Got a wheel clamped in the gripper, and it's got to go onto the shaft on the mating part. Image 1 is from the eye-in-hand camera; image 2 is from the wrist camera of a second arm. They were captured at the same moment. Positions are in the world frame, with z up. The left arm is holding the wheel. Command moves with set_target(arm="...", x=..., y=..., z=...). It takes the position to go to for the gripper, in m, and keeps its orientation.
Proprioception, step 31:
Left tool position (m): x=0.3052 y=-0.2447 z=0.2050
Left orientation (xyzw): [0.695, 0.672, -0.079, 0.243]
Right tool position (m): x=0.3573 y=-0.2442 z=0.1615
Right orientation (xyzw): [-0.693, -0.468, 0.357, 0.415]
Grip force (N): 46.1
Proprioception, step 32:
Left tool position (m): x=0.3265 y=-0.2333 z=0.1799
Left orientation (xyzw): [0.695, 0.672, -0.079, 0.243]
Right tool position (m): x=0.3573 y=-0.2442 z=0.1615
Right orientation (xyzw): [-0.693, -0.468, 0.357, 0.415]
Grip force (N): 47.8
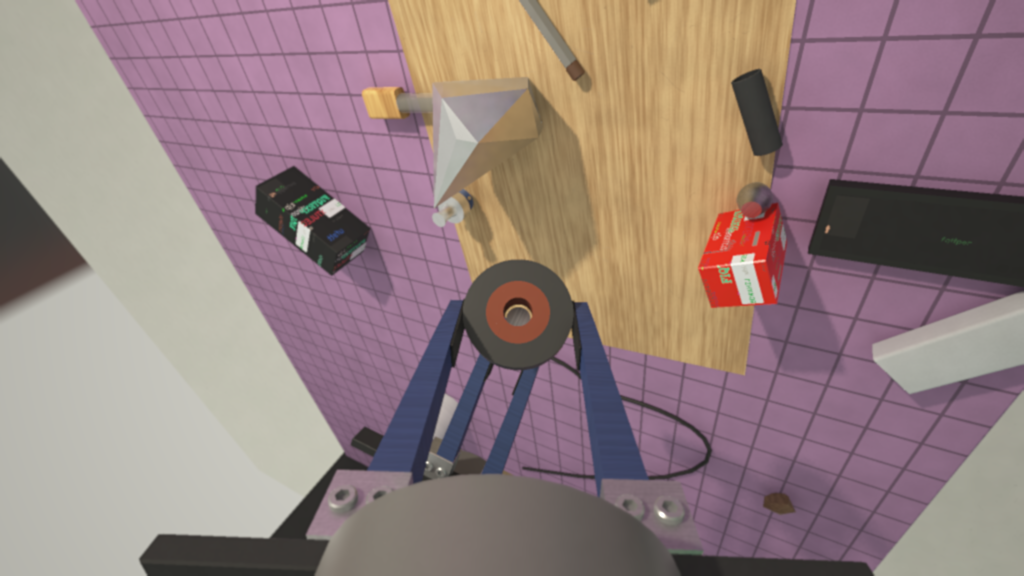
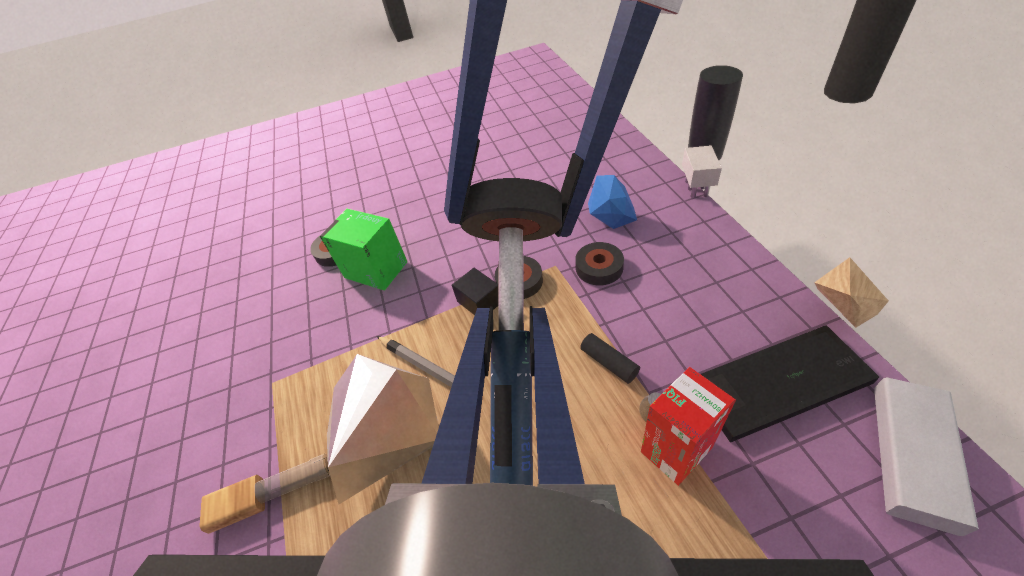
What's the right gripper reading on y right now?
-0.2442 m
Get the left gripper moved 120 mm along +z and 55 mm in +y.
set_target(arm="left", x=0.3265, y=-0.1783, z=0.2999)
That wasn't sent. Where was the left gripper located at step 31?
x=0.3052 y=-0.2447 z=0.2050
